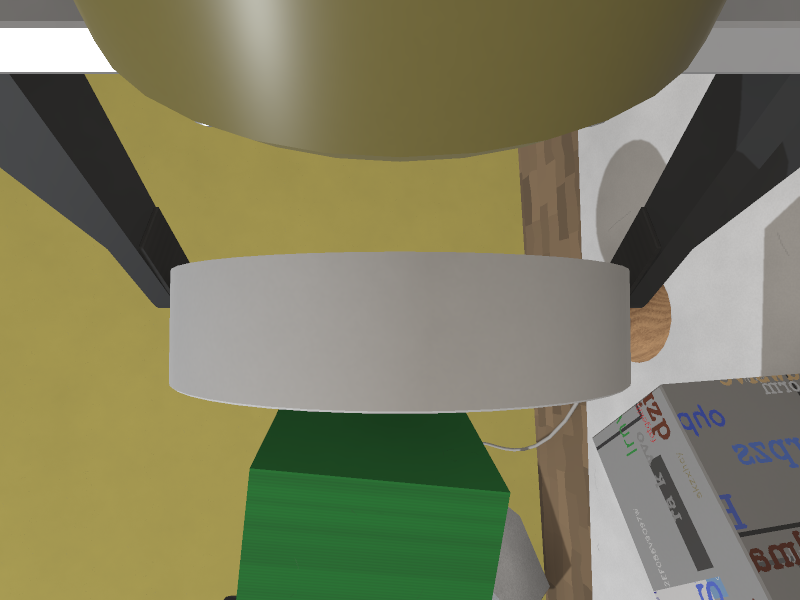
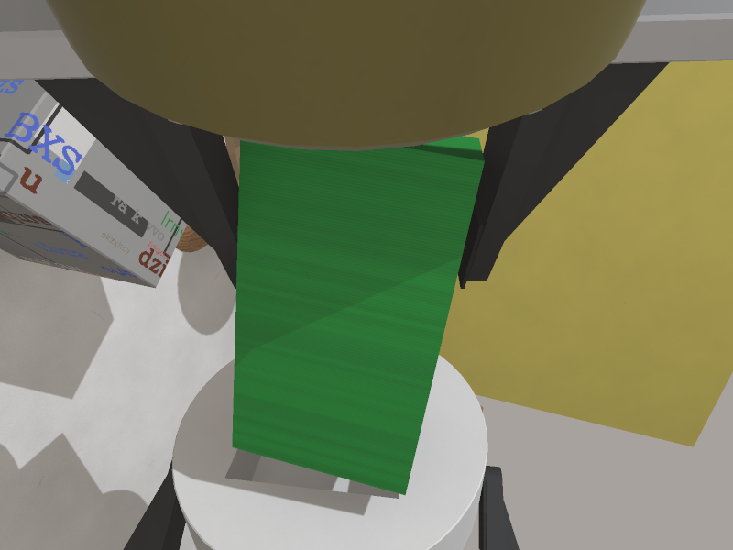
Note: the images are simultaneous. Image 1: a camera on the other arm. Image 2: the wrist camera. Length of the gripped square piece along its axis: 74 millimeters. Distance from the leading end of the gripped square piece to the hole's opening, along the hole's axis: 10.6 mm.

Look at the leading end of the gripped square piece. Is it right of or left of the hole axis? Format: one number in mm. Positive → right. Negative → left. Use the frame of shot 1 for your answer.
-5.5
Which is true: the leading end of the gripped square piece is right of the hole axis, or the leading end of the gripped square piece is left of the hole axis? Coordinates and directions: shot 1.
Left
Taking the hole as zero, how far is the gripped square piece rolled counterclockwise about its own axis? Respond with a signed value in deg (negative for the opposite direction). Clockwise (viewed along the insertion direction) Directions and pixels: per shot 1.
-4.6
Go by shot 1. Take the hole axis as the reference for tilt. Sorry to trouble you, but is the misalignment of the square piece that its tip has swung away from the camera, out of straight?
No
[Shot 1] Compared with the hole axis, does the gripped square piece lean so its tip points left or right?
Right
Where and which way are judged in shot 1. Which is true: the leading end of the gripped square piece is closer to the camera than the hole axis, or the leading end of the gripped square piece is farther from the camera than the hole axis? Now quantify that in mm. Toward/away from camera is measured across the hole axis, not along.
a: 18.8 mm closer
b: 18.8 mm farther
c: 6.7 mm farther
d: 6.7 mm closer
d
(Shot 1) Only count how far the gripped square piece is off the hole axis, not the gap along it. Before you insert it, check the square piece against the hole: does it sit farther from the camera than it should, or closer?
Closer
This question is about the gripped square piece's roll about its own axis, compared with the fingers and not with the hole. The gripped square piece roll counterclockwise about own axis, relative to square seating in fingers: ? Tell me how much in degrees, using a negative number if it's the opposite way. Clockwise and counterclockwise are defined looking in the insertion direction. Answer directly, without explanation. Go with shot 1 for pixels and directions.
-13.3
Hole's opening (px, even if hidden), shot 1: [405, 372]
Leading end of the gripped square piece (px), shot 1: [379, 429]
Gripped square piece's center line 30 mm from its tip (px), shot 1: [361, 565]
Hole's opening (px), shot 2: [328, 418]
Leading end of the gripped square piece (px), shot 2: [339, 412]
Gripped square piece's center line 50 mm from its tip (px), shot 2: [364, 240]
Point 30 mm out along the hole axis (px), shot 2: [321, 340]
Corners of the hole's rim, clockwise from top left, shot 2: [277, 360], [409, 371], [398, 498], [224, 478]
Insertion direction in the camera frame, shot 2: [0.02, 0.86, 0.52]
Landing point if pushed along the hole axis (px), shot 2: [341, 438]
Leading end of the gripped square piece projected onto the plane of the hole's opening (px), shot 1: [379, 376]
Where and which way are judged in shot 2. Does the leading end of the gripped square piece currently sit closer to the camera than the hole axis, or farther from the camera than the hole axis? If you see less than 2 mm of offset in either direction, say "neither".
Closer
